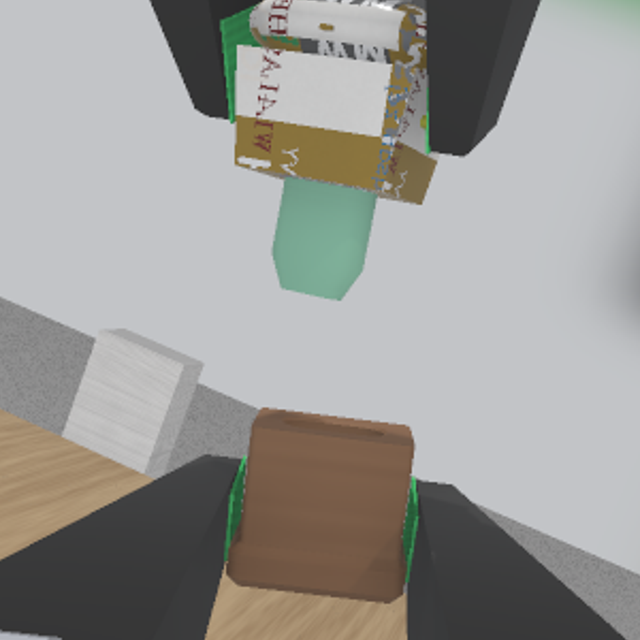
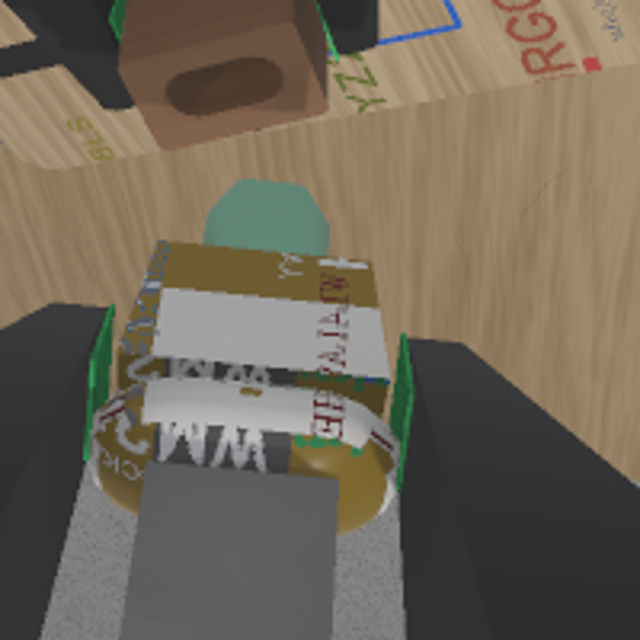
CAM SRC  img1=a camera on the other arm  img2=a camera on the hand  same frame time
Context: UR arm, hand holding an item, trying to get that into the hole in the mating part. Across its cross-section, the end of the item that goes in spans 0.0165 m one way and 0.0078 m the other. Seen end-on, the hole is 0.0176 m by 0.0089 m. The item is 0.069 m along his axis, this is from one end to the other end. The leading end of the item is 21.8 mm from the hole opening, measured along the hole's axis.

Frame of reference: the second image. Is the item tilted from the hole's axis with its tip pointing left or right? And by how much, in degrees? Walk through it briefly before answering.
Tip at (270, 194)
50 mm back along its center line: (237, 522)
If it were straight, that would be at (265, 517)
The difference has a component of 27.1 px left
At about 9.01 px/mm, that's 27.1 / 9.01 = 3.0 mm
Its back end leans asin(3.0 / 50) = 3° that way, so its tip points right
=> 3° right
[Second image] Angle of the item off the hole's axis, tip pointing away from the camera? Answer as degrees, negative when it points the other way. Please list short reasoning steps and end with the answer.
If it were straight, the item would be seen about 46° from end-on
It's seen about 47° from end-on
Its back end leans 47 - 46 = 1° farther from the camera, so its tip points closer to the camera
=> -1
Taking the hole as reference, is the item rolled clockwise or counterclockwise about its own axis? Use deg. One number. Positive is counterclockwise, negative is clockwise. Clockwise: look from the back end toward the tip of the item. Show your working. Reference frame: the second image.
Across its tip, its midline runs from (230, 190) to (311, 198)
Matched to the hole, that would run from (233, 201) to (309, 187)
So it's rolled about 23° clockwise
=> -23
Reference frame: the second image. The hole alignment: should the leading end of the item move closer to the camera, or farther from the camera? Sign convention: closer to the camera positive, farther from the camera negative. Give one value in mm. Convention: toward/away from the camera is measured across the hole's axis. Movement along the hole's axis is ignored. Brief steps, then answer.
The second image: tip at (270, 194), hole at (224, 89)
The first image: tip at (310, 294), hole at (334, 426)
Let g be the gap along the axis, d the offset away from the second image's camera, and s the offset to the right in the second image
s ≈ 7.0 mm
In the second image it looks 13.8 mm out along the axis: 0.66 g + 0.75 d - 0.02 s = 13.8
In the first image it looks 21.7 mm out along the axis: 0.98 g + 0.18 d + 0.07 s = 21.7
Solving: g = 21.7 mm, d = -0.5 mm
=> -0.5
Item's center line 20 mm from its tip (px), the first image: (332, 176)
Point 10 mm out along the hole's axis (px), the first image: (341, 368)
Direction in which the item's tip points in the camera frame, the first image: [-0.19, 0.97, 0.14]
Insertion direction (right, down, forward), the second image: [0.00, -0.71, 0.70]
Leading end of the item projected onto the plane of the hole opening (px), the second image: (272, 87)
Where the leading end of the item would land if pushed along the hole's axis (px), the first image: (295, 419)
